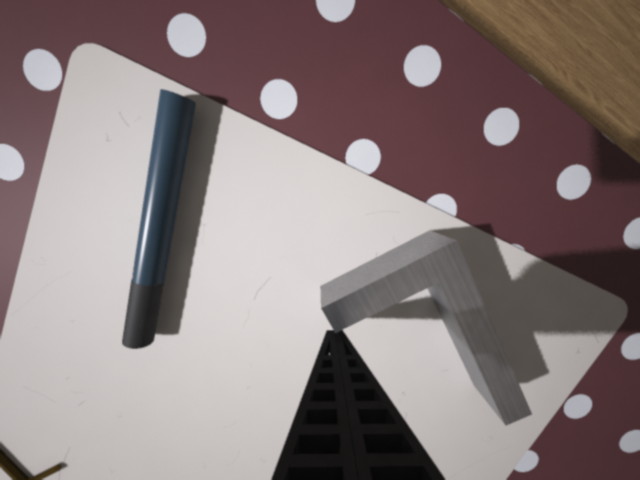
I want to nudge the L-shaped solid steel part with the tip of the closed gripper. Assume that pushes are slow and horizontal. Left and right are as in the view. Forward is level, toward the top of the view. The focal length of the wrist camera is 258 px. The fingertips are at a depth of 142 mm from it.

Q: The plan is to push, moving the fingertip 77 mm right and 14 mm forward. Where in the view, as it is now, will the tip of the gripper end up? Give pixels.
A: (475, 311)

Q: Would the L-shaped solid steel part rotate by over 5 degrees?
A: No

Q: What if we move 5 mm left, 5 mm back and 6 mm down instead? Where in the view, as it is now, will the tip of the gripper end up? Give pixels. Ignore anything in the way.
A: (324, 336)

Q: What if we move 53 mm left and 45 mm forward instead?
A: (232, 255)

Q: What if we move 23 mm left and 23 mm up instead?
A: (288, 362)
